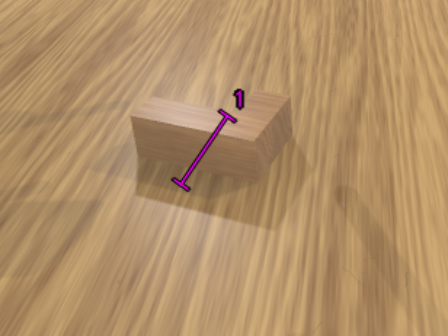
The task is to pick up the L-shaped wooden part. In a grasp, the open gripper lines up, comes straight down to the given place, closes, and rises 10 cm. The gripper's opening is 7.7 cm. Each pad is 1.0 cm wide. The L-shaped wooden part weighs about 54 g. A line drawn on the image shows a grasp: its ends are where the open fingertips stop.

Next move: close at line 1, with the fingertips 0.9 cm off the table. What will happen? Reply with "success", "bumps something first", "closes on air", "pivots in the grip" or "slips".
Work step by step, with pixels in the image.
Open fingertips: (180, 184) and (227, 115)
Way in: clear.
The fingers overlap it by 2.1 cm from their tips.
Width at the pads: 2.4 cm
Once gripped, the pads press on it about 5° from head-on.
Weight: about 54 g
Center of mass: (219, 134), 0.9 cm horizontally from the middle of where it's gripped
The pads can hold that.
Answer: success
